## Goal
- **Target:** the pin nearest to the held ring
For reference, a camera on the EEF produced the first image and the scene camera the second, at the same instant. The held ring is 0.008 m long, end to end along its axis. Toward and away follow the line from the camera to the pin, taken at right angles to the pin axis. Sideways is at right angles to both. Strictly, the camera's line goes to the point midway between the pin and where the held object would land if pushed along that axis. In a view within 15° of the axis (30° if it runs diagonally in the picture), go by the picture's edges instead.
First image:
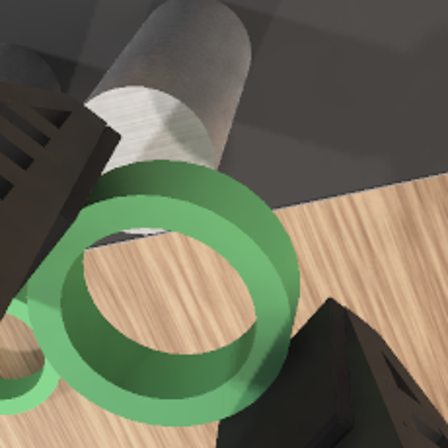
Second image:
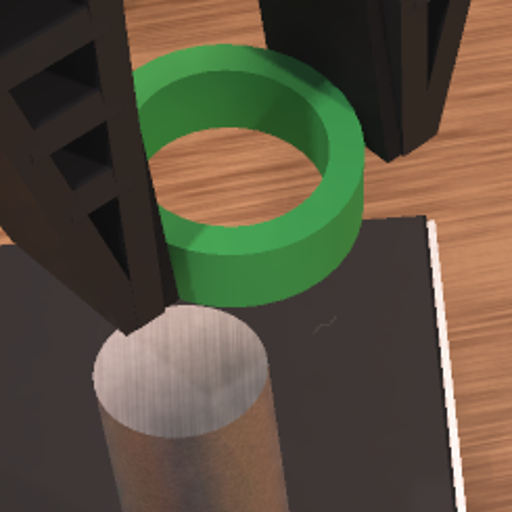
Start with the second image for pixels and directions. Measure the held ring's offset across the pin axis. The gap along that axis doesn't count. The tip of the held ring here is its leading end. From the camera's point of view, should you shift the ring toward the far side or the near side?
The near side
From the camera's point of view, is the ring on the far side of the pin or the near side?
The far side
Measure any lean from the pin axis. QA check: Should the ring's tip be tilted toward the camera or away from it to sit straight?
The tip should be tilted 5° toward the camera.
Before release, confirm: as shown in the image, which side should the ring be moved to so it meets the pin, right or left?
Left
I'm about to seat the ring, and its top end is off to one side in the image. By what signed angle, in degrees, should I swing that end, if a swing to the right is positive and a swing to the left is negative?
-4°
